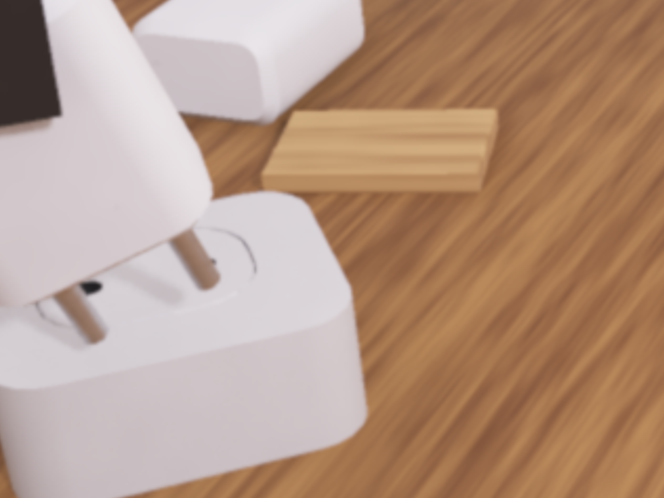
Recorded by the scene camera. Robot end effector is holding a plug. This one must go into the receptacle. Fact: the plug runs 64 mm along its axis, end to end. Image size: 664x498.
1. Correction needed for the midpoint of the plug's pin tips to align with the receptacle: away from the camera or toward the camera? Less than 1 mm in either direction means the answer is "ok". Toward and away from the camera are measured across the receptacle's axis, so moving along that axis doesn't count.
Away
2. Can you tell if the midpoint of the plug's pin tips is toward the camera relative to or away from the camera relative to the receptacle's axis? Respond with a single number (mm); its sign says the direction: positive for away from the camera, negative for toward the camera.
-25.8
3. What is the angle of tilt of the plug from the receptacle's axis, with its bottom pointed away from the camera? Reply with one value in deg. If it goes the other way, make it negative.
13
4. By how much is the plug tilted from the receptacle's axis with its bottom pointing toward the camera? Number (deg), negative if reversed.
-13
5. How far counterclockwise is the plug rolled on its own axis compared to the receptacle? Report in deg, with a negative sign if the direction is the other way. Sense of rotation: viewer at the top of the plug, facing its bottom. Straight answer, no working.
-2
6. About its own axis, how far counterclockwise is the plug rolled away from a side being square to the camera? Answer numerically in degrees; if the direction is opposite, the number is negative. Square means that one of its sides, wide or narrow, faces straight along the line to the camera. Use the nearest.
-11
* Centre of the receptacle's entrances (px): (144, 276)
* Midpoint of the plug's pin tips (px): (153, 309)
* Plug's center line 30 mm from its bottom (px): (63, 175)
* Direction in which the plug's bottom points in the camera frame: [0.26, 0.65, 0.71]
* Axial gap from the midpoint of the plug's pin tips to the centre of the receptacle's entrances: 7.9 mm
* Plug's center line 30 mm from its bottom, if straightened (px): (119, 134)
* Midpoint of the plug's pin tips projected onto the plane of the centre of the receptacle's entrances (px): (161, 352)
